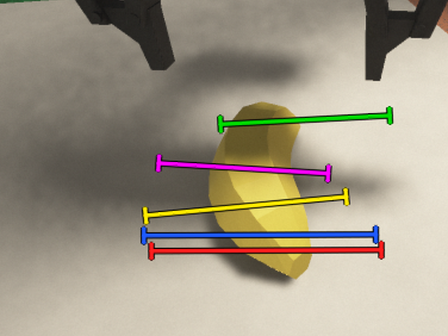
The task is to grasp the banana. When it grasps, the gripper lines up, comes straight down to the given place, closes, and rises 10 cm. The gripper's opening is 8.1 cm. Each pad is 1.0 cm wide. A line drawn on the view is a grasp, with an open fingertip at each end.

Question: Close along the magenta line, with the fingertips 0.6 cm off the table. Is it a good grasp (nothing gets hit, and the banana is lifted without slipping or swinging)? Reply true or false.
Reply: true
